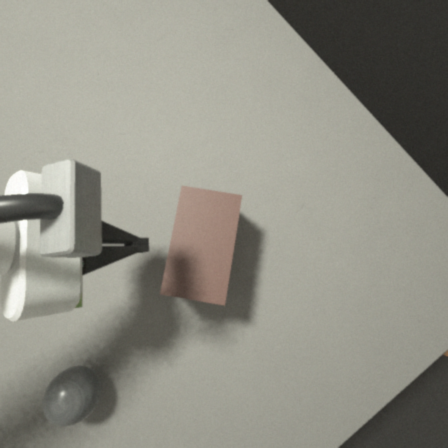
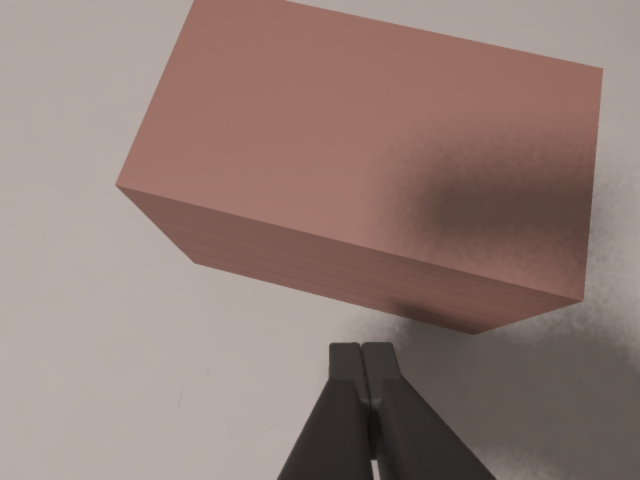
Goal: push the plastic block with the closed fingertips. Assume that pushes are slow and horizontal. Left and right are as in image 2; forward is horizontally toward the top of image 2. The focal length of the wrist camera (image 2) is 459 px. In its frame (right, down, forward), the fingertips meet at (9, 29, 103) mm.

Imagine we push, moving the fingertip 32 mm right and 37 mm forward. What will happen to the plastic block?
It slides, and turns counterclockwise by about 20° (seen from above).

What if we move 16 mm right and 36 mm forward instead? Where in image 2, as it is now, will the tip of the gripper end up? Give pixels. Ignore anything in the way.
(422, 218)

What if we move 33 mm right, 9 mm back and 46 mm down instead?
(450, 402)
